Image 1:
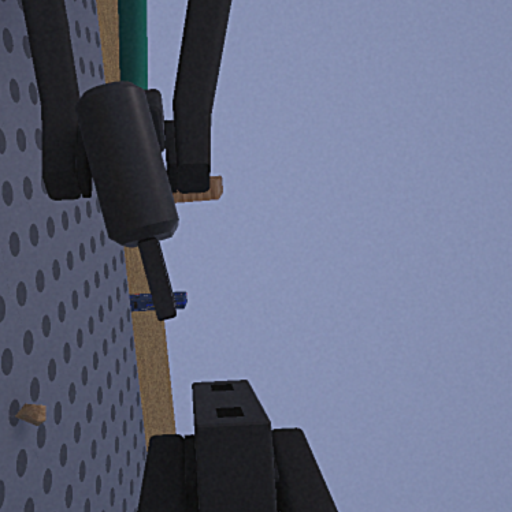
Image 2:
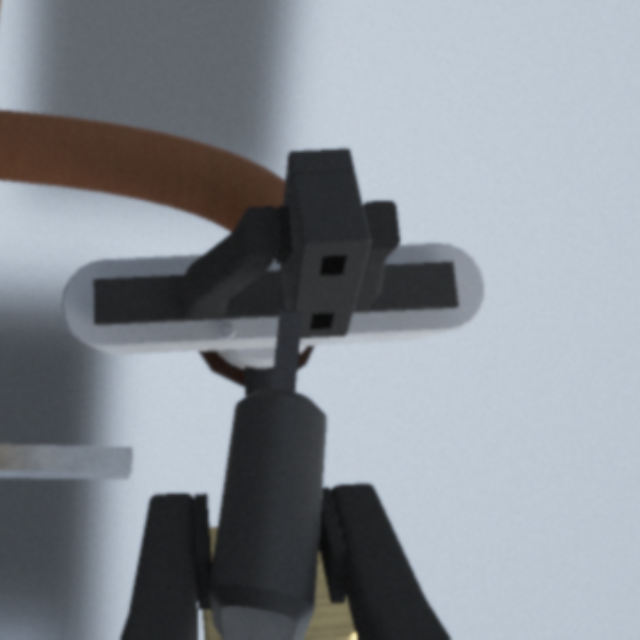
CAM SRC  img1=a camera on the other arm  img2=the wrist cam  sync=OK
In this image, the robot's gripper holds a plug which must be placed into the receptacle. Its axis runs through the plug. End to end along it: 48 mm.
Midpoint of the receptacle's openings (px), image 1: (225, 398)
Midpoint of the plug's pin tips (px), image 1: (168, 313)
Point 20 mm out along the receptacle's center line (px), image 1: (219, 300)
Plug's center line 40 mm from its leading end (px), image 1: (122, 141)
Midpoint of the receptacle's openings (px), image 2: (327, 295)
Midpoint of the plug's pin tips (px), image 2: (287, 348)
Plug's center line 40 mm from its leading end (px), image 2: (263, 574)
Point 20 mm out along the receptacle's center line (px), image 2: (342, 382)
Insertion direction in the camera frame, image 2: [-0.03, -0.79, 0.62]
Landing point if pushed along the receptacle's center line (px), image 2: (277, 272)
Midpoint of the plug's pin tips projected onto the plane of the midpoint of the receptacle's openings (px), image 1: (172, 391)
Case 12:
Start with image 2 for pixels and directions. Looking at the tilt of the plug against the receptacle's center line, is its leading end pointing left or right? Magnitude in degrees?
Right, 12°
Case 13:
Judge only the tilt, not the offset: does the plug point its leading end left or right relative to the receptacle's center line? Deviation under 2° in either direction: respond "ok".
Right
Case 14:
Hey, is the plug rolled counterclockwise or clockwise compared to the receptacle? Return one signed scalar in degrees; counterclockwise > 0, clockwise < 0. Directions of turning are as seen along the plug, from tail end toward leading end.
+1
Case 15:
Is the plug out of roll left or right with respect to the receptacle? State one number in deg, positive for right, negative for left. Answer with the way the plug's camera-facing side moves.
-1
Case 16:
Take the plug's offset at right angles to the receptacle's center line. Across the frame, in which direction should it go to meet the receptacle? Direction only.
right
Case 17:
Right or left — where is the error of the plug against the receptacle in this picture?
Left
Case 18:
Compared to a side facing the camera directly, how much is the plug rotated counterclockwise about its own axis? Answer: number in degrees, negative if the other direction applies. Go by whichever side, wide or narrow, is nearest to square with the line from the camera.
0
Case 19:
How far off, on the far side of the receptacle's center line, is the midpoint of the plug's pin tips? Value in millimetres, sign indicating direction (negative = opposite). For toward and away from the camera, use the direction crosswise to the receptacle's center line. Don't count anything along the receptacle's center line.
-11
